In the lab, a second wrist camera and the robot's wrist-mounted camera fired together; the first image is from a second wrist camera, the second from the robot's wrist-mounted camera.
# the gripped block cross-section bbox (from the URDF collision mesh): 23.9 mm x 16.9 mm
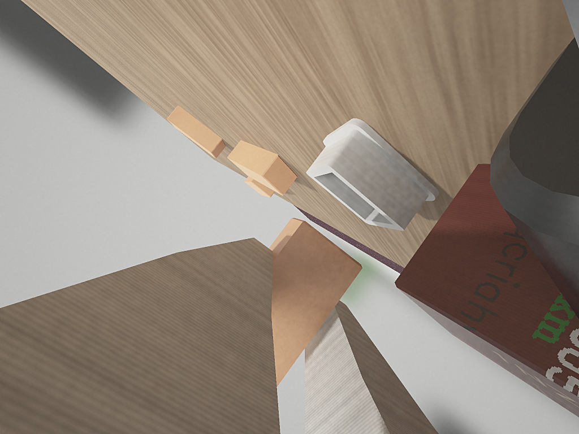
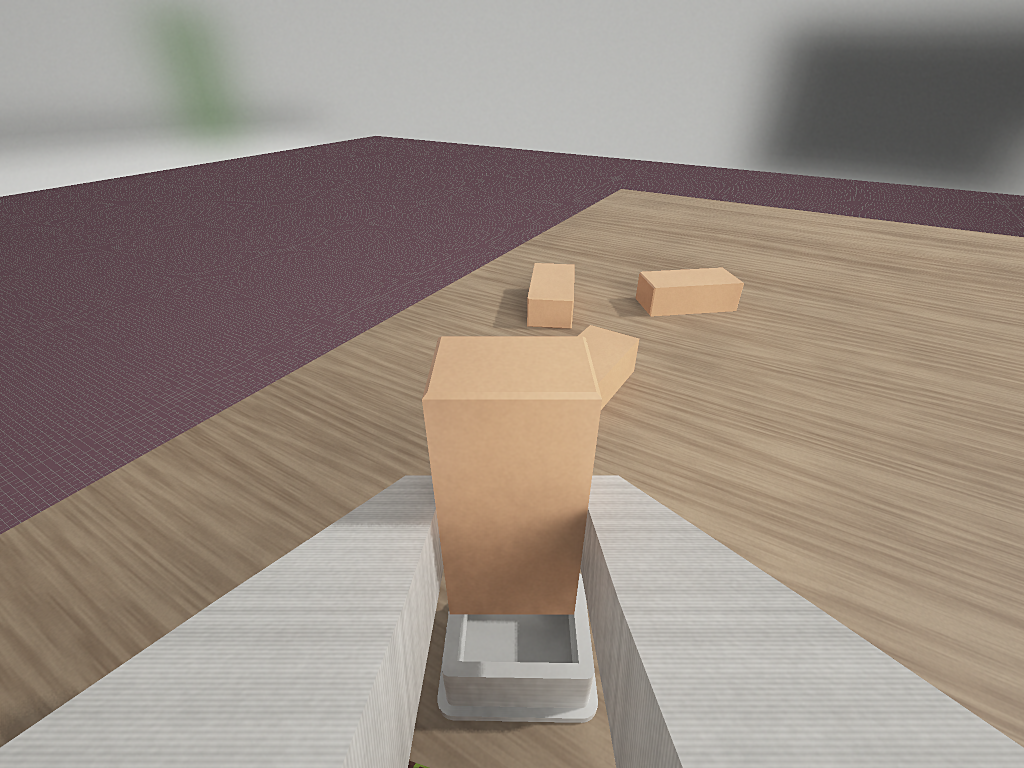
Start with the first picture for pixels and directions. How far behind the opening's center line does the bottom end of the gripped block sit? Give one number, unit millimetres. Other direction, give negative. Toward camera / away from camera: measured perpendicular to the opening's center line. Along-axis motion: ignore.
0

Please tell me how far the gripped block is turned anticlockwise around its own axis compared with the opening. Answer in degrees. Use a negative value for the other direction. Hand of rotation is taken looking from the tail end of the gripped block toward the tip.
1

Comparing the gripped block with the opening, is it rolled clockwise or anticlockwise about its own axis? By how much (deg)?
Anticlockwise, 1 degree

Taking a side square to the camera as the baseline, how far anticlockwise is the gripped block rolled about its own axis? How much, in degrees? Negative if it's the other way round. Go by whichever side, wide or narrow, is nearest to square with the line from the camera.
-19

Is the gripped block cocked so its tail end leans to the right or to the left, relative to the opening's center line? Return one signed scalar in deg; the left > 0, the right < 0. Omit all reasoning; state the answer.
0

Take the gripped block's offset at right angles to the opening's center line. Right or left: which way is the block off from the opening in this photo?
It's off to the right.

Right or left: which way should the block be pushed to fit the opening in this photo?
It should be pushed to the left.
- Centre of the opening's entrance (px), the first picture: (350, 199)
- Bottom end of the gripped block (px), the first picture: (325, 239)
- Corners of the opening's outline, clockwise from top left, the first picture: (313, 177), (331, 172), (393, 224), (365, 219)
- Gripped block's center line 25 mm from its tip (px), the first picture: (280, 301)
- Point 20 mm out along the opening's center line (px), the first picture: (314, 247)
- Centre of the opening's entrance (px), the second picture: (518, 619)
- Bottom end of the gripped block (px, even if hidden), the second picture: (511, 577)
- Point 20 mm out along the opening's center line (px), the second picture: (518, 564)
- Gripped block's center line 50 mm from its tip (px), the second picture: (511, 373)
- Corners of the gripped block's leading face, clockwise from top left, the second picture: (460, 545), (563, 545), (570, 612), (453, 612)
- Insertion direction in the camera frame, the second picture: [0.00, 0.83, 0.56]
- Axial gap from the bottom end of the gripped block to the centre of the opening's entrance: 16 mm
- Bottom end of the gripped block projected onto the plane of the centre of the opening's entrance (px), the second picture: (511, 619)
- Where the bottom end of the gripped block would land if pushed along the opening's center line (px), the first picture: (353, 201)
